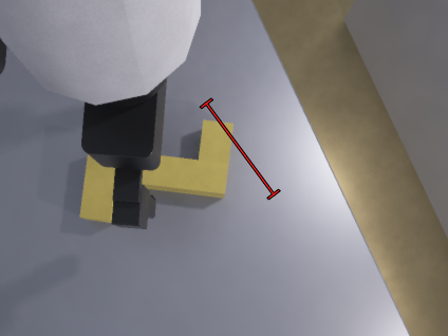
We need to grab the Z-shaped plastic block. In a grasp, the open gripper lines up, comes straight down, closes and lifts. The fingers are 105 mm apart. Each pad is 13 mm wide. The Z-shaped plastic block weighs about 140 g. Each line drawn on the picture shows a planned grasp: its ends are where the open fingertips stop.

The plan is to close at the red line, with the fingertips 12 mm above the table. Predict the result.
It slips out as the fingers close.
